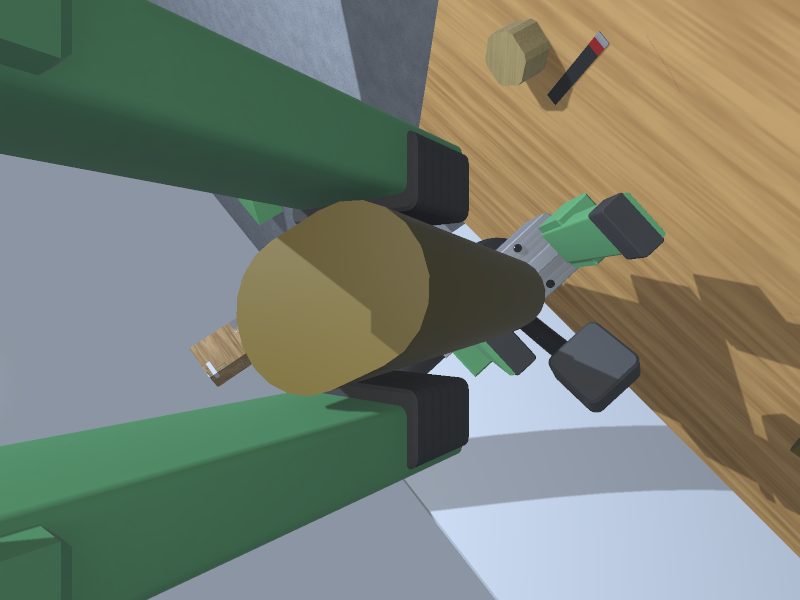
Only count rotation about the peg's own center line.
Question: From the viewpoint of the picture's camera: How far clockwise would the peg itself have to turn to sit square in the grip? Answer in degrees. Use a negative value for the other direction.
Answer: +25
